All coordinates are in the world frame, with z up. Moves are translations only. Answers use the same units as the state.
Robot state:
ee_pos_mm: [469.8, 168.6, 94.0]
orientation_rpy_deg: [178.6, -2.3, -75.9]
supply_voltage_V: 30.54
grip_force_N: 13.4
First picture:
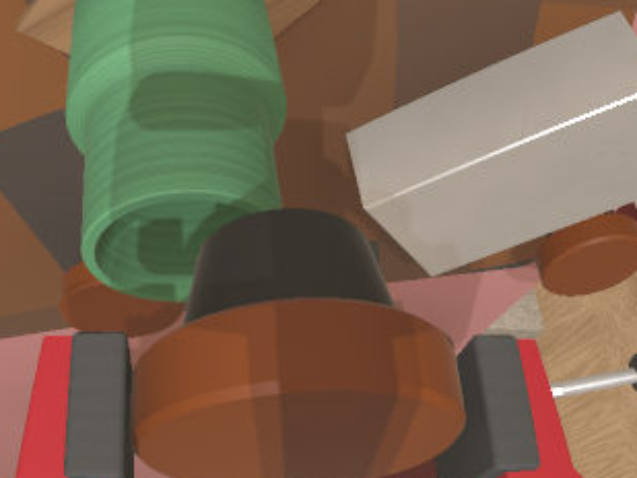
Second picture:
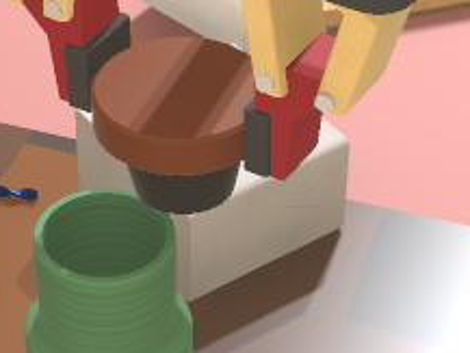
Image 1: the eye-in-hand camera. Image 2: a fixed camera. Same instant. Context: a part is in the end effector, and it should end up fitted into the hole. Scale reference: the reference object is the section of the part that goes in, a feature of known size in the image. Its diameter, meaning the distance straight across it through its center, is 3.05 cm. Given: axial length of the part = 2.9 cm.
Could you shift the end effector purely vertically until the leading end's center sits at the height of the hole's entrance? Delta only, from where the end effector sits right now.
[0.0, 0.0, -11.6]

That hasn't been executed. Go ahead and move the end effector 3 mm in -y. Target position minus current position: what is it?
[0.0, -3.0, 0.0]
